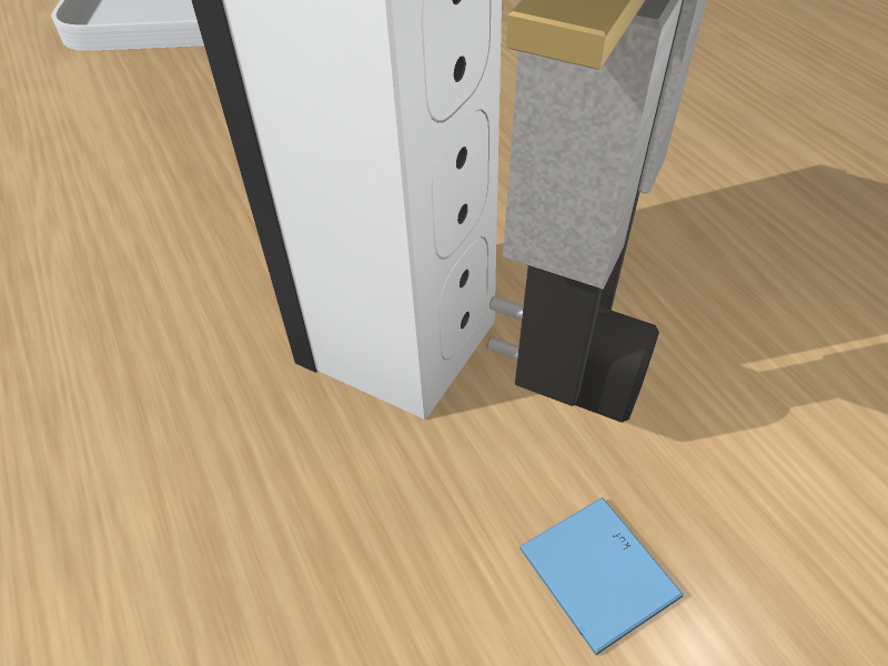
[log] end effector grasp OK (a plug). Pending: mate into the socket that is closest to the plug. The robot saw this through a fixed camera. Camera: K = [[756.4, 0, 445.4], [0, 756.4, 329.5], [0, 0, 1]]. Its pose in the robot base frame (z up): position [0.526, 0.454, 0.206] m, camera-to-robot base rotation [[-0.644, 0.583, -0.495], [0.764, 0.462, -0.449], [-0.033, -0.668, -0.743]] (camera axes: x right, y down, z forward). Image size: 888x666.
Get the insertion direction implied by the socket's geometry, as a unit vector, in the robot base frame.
[0.18, -0.98, 0.00]
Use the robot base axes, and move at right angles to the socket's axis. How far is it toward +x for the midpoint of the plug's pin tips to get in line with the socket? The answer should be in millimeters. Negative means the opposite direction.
-4.5
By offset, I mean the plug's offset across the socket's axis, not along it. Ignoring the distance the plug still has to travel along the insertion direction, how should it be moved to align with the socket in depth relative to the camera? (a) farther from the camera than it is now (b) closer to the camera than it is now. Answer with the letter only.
a
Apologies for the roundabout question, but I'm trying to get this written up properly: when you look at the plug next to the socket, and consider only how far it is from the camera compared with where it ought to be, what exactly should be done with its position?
Move it farther from the camera
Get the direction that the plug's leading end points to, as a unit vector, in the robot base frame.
[0.25, -0.97, 0.04]
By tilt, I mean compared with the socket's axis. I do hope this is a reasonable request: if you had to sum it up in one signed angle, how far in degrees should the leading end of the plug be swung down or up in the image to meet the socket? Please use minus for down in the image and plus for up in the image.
+1.9°
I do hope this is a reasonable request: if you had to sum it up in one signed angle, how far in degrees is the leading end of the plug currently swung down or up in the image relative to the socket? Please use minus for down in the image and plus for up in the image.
-1.9°
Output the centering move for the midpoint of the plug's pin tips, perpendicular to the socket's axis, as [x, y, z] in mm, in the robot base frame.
[-4.5, -0.8, 0.4]
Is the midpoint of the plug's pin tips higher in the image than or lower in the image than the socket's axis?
lower
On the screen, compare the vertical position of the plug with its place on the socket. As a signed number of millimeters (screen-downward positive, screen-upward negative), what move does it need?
-3.8 mm
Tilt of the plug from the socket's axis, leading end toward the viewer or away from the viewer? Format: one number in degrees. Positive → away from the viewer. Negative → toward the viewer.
-4.2
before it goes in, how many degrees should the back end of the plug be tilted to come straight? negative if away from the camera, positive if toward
+4.2°
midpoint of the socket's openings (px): [464, 300]
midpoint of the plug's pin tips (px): [490, 322]
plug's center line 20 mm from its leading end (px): [550, 344]
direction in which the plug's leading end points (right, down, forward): [-0.90, -0.33, 0.28]
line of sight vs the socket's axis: 69.8°
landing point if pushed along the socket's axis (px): [457, 310]
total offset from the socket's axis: 4.6 mm
